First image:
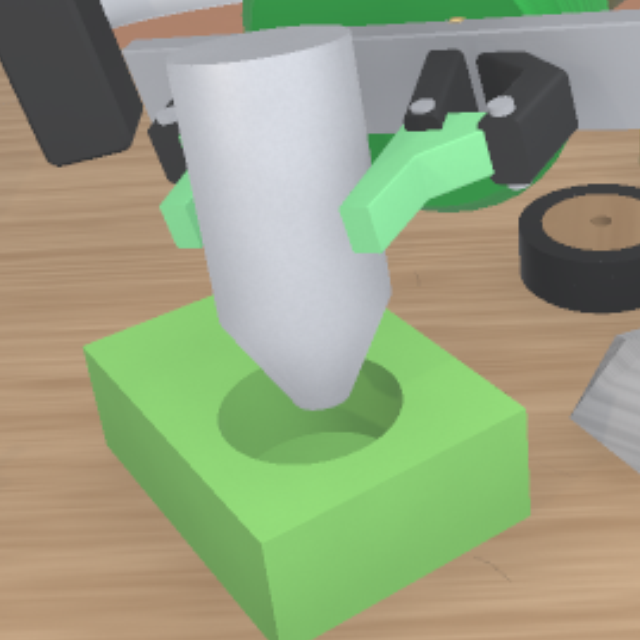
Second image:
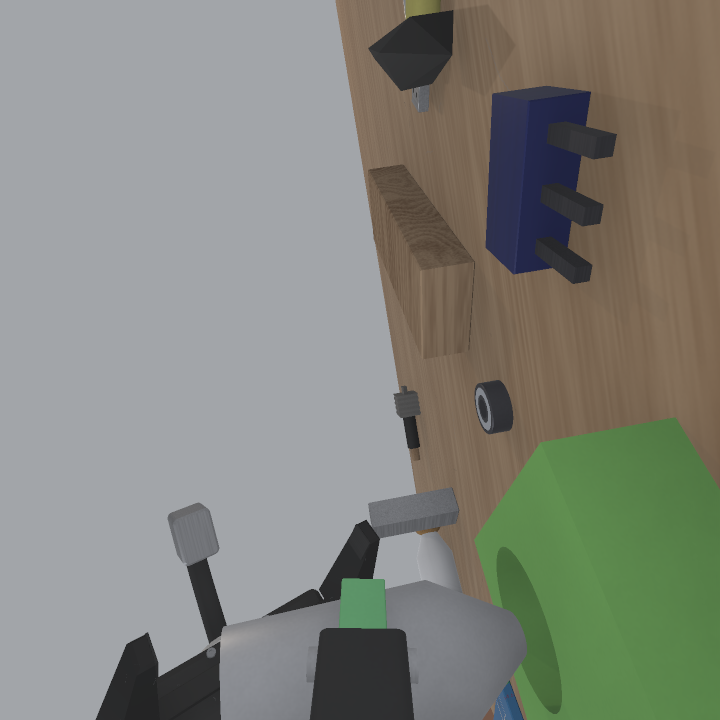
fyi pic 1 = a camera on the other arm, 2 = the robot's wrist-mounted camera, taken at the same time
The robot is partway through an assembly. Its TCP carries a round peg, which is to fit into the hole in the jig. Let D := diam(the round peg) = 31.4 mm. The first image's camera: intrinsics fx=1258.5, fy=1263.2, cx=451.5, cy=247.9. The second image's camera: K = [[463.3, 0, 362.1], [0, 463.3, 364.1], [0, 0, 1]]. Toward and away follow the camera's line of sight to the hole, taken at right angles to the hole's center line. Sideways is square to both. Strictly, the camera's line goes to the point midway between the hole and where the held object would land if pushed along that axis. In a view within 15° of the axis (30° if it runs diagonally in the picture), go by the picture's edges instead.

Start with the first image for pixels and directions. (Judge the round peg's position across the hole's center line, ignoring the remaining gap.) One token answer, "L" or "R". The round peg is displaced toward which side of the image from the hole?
R
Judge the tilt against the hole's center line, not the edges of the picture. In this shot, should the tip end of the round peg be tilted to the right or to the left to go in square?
It should be tilted to the left.
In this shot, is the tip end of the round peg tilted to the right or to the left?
It's tilted to the right.
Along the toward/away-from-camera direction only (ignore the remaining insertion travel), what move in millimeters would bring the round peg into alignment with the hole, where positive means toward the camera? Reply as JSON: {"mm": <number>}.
{"mm": -1}
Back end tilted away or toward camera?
away
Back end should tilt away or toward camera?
toward
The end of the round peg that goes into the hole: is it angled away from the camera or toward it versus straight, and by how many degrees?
Toward the camera, 11°
